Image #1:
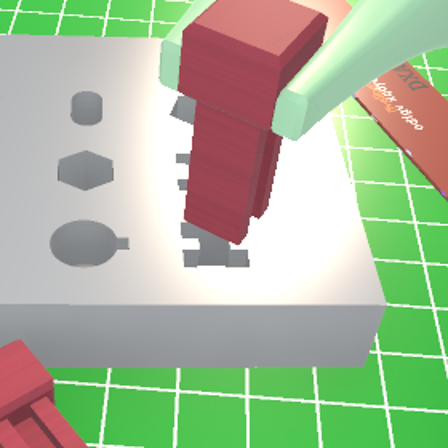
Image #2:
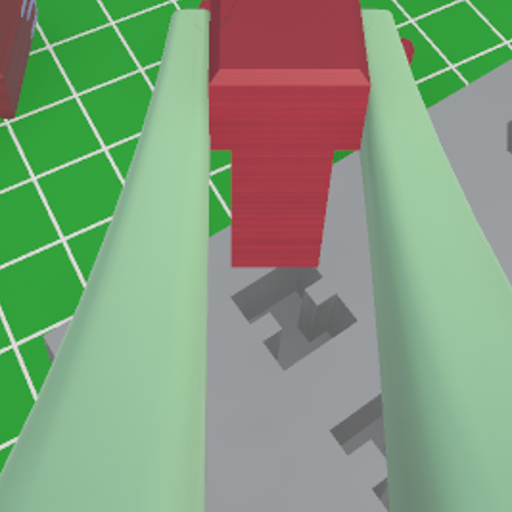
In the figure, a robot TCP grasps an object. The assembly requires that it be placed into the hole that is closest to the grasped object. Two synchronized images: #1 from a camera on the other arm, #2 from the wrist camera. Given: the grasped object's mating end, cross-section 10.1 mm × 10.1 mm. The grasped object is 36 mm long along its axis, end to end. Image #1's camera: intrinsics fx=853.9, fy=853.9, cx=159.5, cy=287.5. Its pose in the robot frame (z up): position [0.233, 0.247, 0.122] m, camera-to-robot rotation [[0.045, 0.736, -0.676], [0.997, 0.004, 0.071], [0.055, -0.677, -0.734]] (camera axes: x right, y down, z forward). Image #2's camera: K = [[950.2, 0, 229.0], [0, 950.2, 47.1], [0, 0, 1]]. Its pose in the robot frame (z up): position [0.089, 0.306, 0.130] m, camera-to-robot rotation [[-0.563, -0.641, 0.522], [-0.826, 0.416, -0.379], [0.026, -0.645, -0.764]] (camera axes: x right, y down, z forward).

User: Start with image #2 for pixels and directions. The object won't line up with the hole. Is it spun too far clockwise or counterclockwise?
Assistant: It's spun 34° too far clockwise.
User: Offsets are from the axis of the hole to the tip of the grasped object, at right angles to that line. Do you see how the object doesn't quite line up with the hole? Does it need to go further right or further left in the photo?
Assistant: It needs to go further right.
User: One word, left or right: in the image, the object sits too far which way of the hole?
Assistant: left
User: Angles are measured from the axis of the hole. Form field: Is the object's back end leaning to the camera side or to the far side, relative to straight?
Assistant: The back end leans 2° to the far side.
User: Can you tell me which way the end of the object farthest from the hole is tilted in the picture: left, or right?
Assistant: Left
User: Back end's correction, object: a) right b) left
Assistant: a
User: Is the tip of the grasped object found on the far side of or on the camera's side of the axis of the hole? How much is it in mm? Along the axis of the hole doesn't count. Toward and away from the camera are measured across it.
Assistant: Far side, 3.8 mm
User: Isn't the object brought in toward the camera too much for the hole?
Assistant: No
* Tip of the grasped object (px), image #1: [225, 215]
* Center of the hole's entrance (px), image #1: [214, 244]
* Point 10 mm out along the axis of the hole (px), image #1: [220, 201]
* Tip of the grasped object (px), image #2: [273, 230]
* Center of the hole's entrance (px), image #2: [293, 308]
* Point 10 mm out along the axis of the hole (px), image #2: [300, 272]
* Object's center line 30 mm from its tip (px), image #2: [283, 65]
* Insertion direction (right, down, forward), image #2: [-0.03, 0.65, 0.76]
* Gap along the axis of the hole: 11.9 mm
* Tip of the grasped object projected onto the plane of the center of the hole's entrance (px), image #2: [267, 276]
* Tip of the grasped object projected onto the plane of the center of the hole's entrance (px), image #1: [218, 266]
